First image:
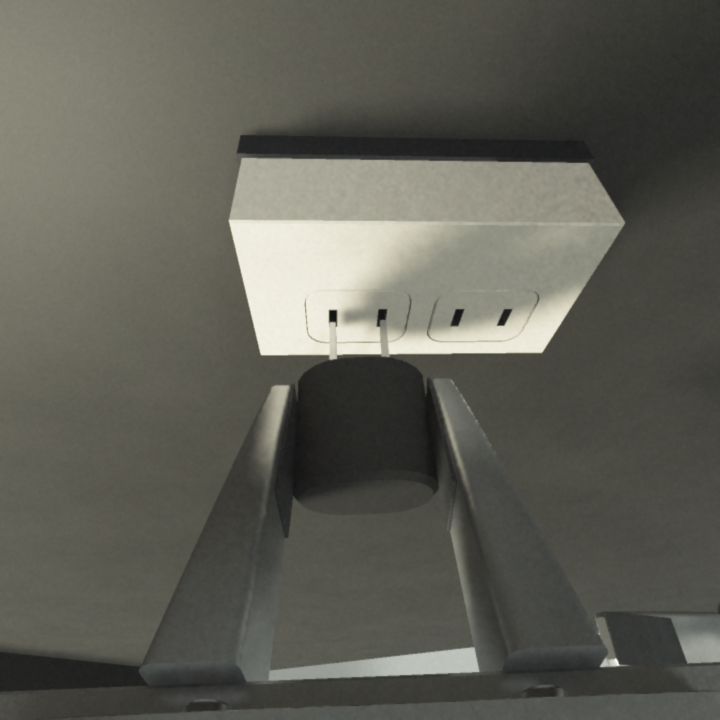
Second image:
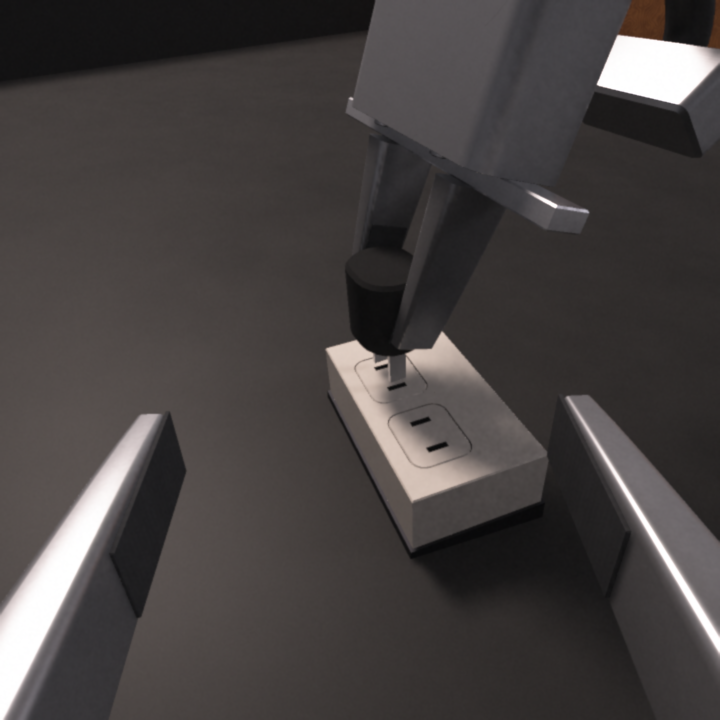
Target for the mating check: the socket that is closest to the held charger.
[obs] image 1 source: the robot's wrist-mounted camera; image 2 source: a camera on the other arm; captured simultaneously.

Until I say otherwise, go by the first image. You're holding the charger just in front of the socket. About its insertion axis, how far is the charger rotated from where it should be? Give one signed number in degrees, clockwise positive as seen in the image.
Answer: -4°
